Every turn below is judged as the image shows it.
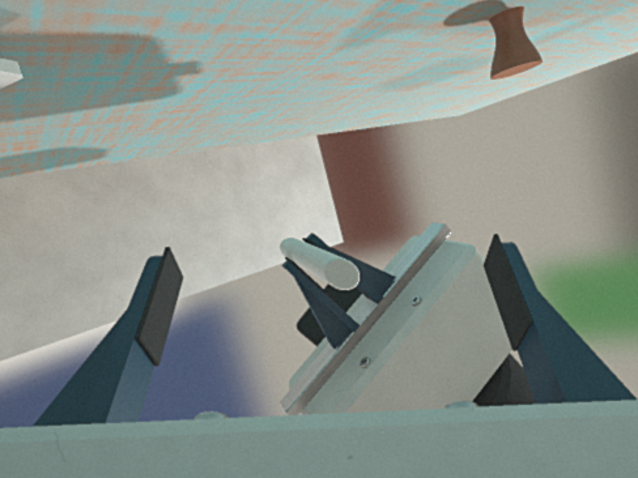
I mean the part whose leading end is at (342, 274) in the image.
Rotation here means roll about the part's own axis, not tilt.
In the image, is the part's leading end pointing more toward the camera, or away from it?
Toward
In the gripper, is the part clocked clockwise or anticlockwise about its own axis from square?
Anticlockwise
